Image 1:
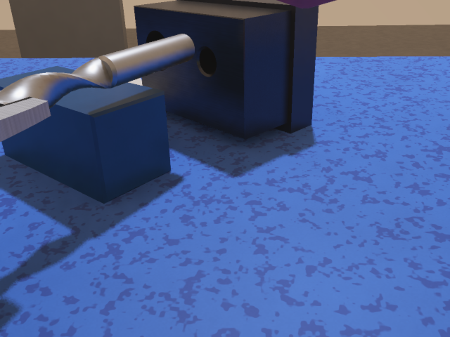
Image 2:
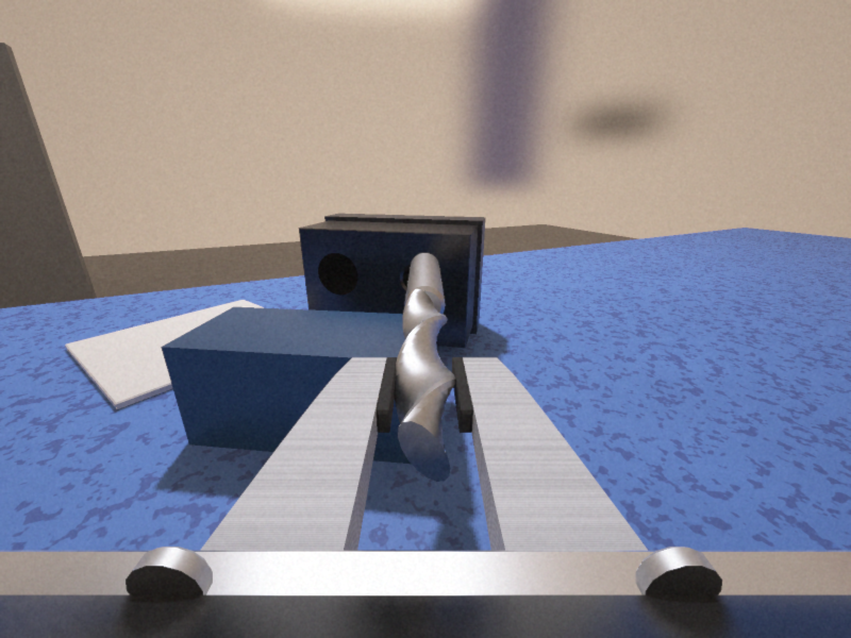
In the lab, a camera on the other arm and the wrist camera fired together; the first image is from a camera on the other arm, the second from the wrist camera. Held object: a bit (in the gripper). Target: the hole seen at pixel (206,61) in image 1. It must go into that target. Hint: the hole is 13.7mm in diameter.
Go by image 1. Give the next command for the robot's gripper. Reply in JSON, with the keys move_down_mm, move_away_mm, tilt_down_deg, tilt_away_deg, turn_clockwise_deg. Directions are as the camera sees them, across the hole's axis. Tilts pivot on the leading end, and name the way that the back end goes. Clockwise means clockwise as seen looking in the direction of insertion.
{"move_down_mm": 9.0, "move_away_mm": 13.3, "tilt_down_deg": -4, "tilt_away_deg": 13, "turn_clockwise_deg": 0}
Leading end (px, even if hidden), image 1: (185, 47)
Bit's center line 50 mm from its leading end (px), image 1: (107, 71)
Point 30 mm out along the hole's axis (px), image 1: (159, 72)
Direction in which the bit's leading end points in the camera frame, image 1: [0.55, -0.39, 0.74]
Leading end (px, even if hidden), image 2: (424, 266)
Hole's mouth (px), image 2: (414, 279)
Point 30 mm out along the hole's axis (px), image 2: (397, 296)
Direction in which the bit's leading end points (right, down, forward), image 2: [0.00, -0.37, 0.93]
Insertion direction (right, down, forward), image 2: [0.23, -0.35, 0.91]
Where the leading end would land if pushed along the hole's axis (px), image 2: (434, 256)
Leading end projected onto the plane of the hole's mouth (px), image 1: (219, 40)
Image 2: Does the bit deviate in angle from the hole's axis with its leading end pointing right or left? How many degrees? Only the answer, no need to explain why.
Left, 13°
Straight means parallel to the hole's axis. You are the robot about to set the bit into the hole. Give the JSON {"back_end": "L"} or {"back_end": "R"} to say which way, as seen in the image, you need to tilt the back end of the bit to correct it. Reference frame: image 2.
{"back_end": "L"}
